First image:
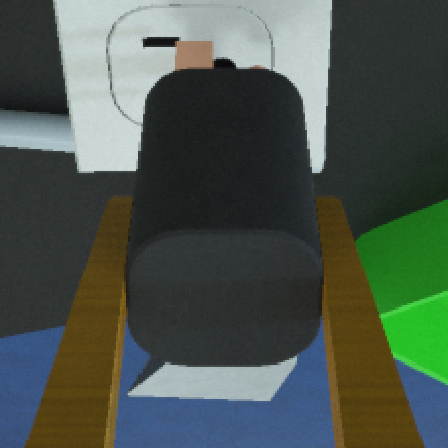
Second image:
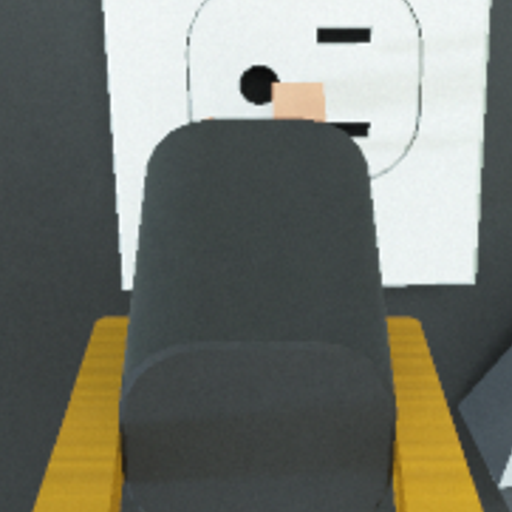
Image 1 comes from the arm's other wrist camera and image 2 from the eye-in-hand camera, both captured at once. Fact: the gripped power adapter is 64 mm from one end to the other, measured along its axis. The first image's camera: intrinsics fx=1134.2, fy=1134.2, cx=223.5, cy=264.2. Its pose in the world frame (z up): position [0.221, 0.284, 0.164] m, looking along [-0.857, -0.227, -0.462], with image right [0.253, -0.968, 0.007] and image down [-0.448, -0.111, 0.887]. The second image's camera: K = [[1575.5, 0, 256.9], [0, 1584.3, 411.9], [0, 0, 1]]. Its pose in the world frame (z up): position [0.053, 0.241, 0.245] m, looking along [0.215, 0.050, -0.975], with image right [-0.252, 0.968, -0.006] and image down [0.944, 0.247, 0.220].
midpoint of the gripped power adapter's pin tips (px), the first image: [223, 76]
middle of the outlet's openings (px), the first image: [190, 70]
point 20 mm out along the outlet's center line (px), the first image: [188, 138]
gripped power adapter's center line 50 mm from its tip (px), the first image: [224, 242]
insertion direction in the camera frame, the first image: [0.00, -0.71, 0.71]
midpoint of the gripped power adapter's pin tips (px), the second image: [257, 132]
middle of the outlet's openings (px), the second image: [304, 84]
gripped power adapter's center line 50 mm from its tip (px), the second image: [257, 362]
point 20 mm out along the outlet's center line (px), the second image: [308, 138]
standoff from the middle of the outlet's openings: 0.72 cm
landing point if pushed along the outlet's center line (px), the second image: [257, 112]
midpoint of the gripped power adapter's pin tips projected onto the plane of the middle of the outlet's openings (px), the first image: [223, 52]
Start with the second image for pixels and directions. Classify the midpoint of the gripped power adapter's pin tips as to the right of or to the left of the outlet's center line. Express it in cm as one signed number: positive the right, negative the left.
-0.63
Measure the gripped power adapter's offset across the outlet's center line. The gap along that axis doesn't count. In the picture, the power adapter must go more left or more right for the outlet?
More right
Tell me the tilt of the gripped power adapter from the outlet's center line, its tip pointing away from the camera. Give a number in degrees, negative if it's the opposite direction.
-7
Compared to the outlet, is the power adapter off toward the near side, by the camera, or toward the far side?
Toward the far side, 3.6 mm.
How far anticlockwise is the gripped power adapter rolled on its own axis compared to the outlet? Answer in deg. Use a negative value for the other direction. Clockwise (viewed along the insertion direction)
-1
